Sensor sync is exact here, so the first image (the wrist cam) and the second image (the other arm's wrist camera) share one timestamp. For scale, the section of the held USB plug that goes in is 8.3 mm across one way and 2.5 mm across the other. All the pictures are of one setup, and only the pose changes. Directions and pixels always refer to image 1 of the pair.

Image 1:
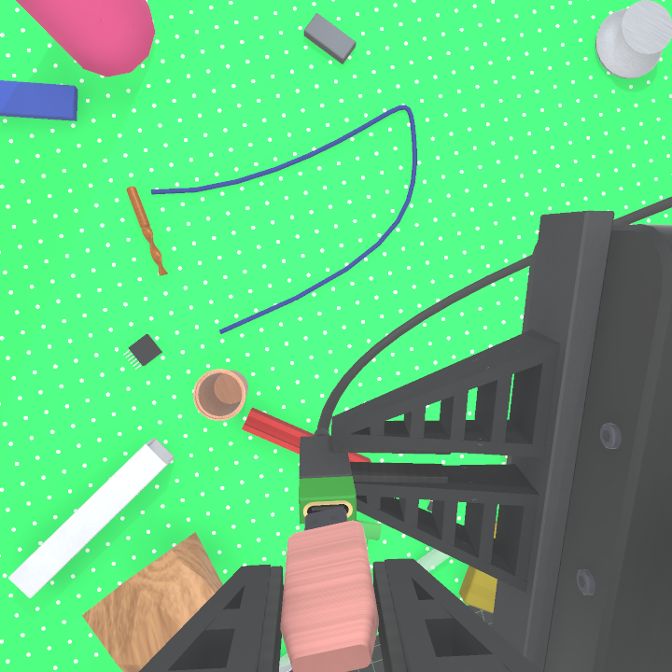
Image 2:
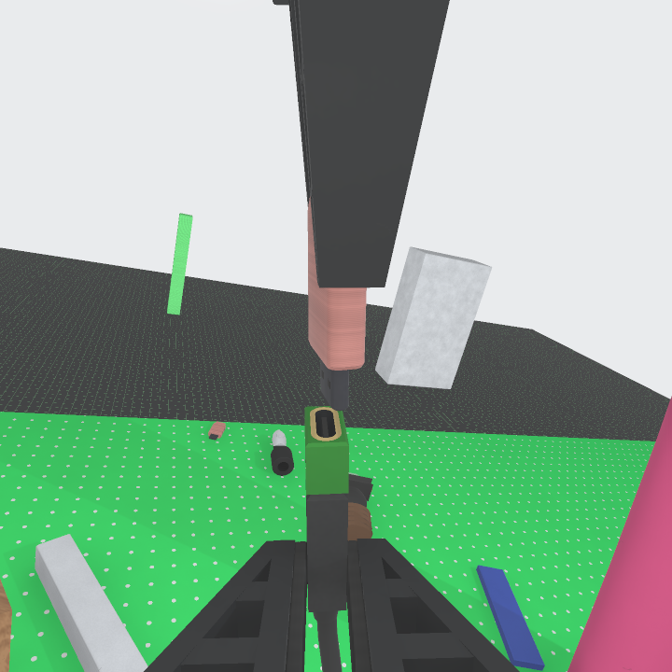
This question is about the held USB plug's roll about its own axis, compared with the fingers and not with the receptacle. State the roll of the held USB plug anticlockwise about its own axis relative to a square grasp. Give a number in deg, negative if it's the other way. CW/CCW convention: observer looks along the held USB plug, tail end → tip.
11

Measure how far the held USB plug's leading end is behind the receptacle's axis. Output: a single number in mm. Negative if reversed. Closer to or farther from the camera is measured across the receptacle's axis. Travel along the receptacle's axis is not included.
-1

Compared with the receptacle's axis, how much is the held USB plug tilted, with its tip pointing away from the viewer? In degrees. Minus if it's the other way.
0

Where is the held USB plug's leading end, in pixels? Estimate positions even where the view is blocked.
(325, 515)

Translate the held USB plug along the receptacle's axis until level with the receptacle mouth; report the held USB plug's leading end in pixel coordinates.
(324, 505)

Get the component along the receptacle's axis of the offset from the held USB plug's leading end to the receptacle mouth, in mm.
3

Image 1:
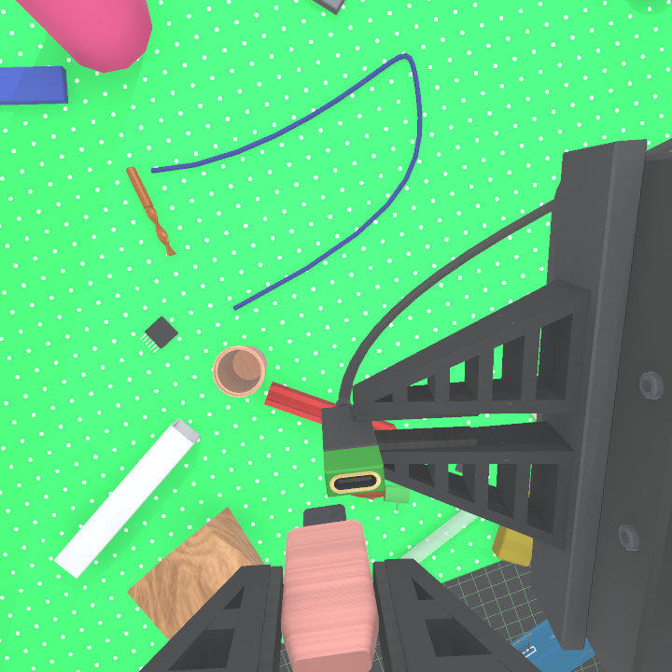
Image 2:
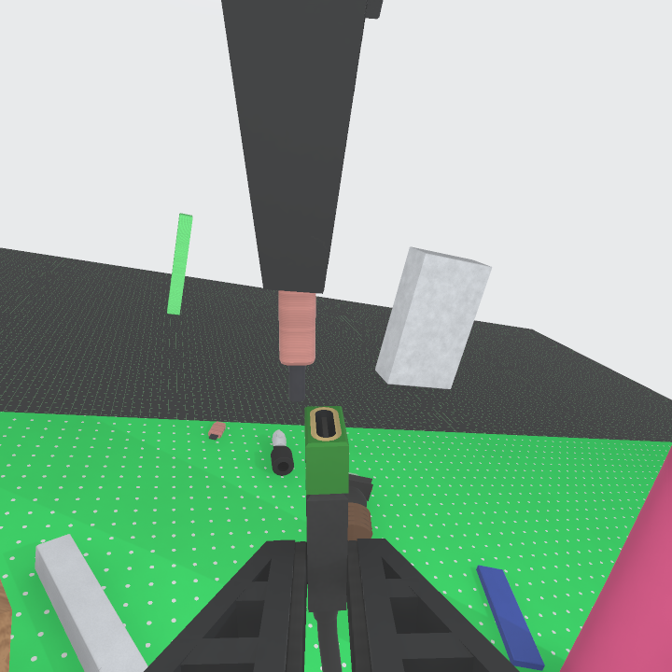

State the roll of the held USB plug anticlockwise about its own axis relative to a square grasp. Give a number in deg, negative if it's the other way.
6

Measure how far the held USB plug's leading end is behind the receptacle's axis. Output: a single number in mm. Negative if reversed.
4

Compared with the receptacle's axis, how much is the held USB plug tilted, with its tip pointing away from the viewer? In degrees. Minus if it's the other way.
1

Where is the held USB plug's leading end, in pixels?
(324, 510)

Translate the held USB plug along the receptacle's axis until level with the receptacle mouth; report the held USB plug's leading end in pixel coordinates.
(323, 504)

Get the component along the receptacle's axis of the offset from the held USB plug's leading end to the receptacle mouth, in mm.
2

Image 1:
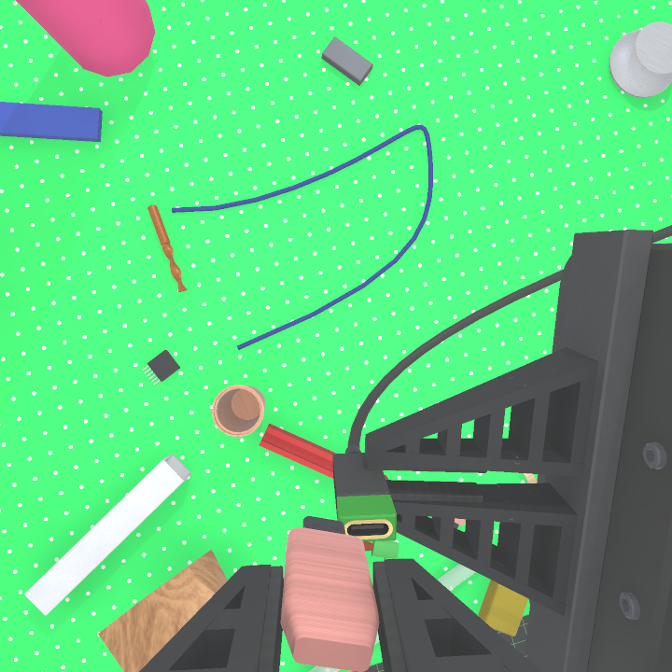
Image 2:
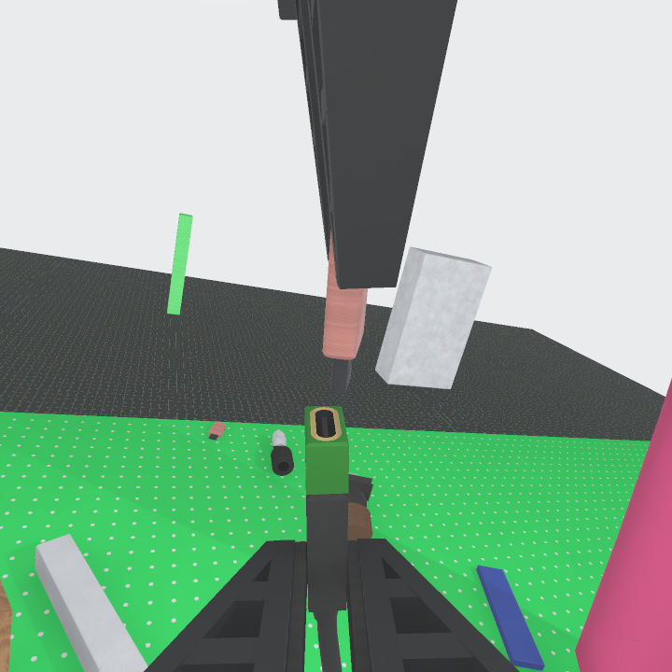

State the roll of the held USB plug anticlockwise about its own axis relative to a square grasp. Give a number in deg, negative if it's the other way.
-13

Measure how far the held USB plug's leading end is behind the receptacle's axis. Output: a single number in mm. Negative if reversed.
-4

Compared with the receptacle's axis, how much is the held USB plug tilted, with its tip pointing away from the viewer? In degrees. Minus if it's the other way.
4

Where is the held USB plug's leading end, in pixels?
(323, 523)

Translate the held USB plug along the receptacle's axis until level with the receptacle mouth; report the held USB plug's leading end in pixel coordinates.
(323, 517)

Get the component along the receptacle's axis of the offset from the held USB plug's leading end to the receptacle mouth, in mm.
2
